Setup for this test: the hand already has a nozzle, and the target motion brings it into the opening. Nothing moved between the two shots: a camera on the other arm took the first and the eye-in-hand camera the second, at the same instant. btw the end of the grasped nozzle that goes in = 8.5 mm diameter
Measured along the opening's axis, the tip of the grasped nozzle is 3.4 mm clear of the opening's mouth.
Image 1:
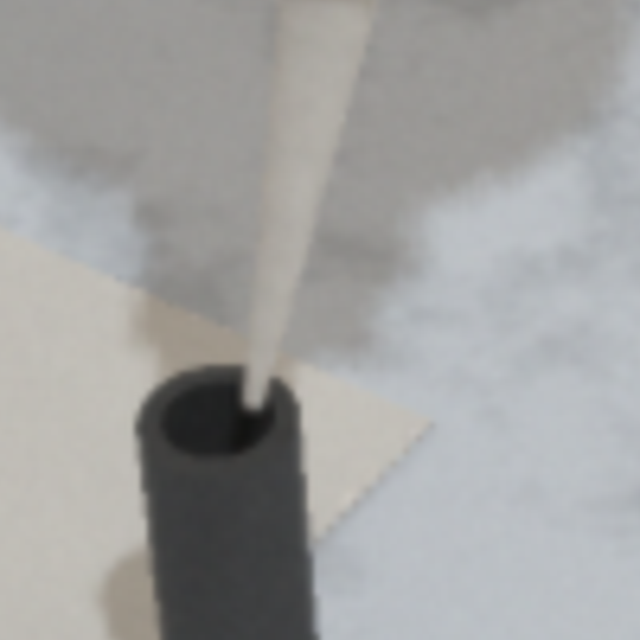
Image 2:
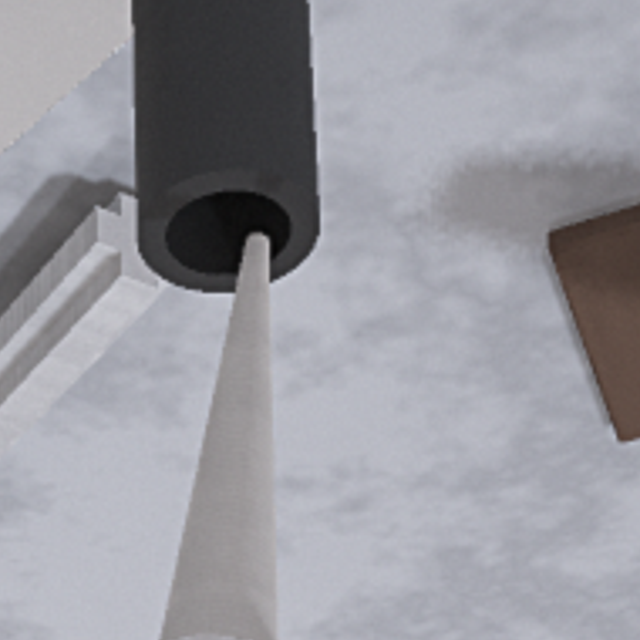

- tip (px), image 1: (253, 400)
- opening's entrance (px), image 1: (218, 419)
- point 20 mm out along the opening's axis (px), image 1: (200, 239)
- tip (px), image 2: (257, 243)
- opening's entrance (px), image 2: (228, 234)
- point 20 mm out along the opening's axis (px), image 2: (236, 458)
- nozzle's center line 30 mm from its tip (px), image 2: (229, 536)
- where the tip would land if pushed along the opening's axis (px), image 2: (255, 205)
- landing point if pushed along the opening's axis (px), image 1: (255, 430)
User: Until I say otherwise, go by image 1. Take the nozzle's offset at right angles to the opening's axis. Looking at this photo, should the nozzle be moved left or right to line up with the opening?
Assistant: It should be moved left.
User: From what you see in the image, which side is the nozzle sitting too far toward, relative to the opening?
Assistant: The right
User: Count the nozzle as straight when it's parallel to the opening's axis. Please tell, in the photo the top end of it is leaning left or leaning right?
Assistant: right
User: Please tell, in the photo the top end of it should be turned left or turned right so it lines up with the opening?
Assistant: left
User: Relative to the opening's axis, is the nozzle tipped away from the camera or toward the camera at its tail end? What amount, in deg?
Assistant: away, 7 degrees
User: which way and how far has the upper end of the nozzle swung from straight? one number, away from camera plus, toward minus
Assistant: +7°
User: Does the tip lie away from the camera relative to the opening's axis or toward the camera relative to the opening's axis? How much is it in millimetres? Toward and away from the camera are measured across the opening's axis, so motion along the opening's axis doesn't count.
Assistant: toward, 1.9 mm
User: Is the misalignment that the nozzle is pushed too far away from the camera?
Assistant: No
